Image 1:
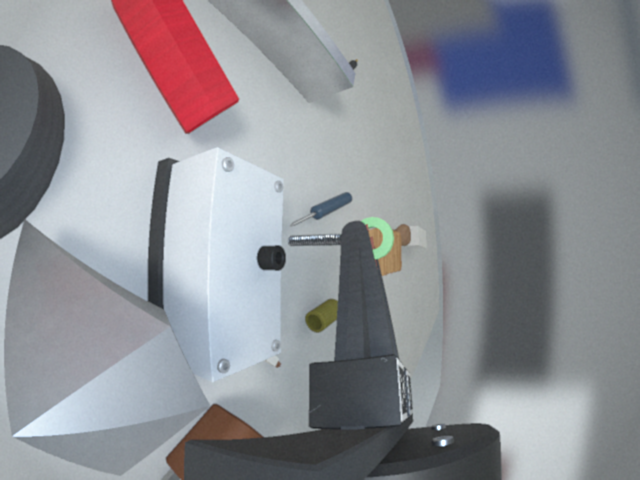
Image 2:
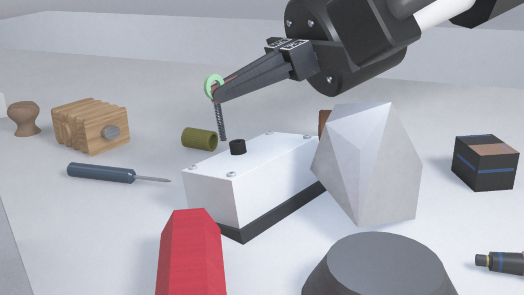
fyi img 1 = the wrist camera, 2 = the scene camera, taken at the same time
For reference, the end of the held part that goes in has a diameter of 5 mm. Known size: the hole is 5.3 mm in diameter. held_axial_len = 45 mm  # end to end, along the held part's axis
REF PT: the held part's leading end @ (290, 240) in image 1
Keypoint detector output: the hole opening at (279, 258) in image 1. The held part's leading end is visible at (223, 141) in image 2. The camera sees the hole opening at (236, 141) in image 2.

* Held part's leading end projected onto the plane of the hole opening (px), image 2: (223, 144)
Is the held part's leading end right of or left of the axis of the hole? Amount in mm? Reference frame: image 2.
Left, 8.9 mm
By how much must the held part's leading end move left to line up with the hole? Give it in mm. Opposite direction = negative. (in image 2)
-8.9
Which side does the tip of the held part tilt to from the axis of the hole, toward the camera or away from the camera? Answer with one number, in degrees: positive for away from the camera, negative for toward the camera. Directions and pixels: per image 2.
0
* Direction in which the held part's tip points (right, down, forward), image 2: [0.14, 0.95, 0.29]
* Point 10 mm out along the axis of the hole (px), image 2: (234, 126)
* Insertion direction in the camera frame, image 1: [-0.90, 0.03, 0.43]
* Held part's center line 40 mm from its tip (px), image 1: (381, 238)
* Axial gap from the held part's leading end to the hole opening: 2.1 mm
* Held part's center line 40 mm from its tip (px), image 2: (213, 81)
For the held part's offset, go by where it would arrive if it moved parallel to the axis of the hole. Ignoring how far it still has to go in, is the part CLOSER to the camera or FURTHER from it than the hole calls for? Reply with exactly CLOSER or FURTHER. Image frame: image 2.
CLOSER
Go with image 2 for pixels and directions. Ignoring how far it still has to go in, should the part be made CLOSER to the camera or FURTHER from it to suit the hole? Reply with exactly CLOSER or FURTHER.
FURTHER
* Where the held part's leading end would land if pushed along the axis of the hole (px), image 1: (286, 240)
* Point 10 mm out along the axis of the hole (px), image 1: (300, 258)
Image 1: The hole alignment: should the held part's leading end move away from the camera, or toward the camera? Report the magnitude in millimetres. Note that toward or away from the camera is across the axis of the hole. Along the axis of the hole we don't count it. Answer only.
Toward, 5.3 mm
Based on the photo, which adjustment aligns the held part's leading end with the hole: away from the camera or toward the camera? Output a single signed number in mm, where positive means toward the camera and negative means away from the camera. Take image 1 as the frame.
5.3
